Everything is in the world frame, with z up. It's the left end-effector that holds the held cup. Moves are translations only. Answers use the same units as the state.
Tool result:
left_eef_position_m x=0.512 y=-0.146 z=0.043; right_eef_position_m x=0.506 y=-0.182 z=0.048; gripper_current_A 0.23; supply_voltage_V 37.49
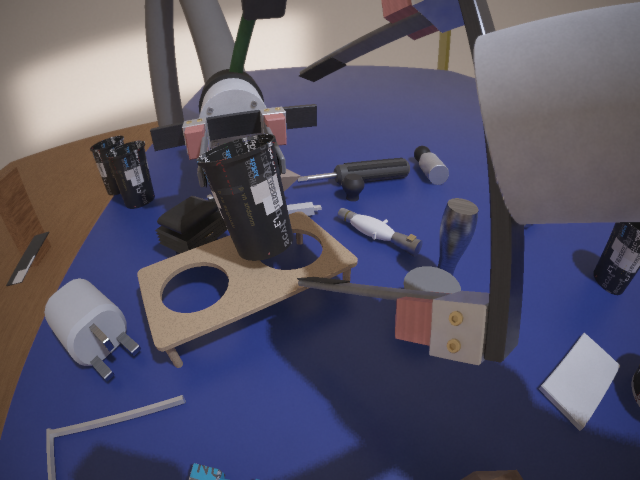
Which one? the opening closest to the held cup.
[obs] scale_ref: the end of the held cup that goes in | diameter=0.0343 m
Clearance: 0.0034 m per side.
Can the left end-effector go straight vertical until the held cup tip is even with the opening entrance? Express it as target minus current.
x=0.000 y=0.000 z=-0.007
